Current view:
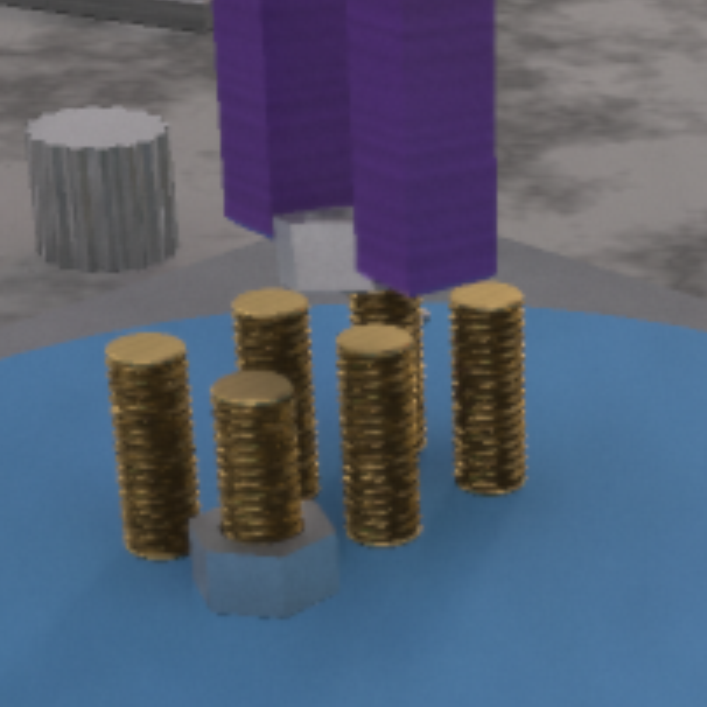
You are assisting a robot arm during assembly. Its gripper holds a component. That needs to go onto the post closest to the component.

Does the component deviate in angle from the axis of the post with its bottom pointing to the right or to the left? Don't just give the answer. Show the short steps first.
Bottom at [353, 283]
10 mm back along its center line: [345, 201]
If it were straight, that would be at [349, 205]
The difference has a component of 4.6 px to the left
At about 8.39 px/mm, that's 4.6 / 8.39 = 0.5 mm
Its back end leans asin(0.5 / 10) = 3° that way, so its bottom points to the right
So: right

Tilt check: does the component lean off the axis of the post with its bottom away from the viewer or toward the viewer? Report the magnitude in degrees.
toward, 13°
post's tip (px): [374, 337]
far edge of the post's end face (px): [373, 323]
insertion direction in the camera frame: [-0.06, 0.86, 0.51]
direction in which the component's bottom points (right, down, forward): [0.04, 0.94, 0.33]

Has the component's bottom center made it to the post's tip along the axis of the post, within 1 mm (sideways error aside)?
no
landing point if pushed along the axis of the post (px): [356, 339]
